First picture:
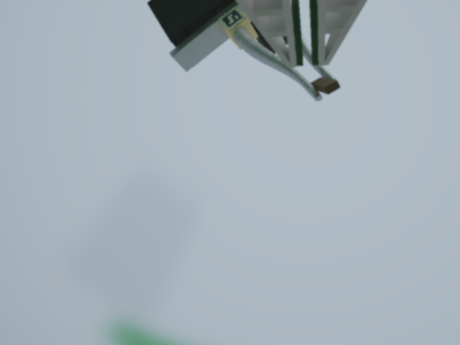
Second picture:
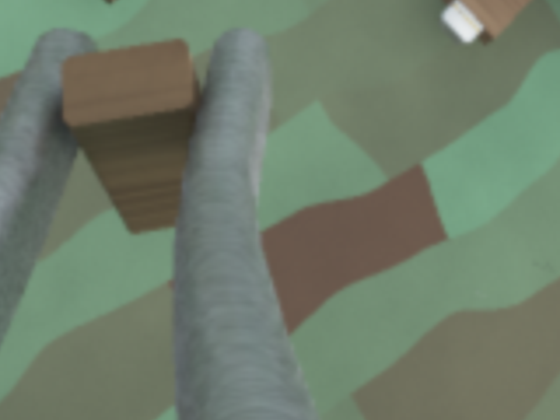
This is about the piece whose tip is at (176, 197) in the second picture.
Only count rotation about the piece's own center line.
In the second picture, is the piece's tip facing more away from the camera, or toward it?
away
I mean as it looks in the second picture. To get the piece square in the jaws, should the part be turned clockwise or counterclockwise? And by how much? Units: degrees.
10 degrees clockwise
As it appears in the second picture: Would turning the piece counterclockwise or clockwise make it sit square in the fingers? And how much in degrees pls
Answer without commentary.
10 degrees clockwise
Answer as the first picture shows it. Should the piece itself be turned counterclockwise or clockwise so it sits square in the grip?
counterclockwise
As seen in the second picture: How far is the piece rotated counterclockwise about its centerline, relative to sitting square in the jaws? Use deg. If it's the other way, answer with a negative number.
+10
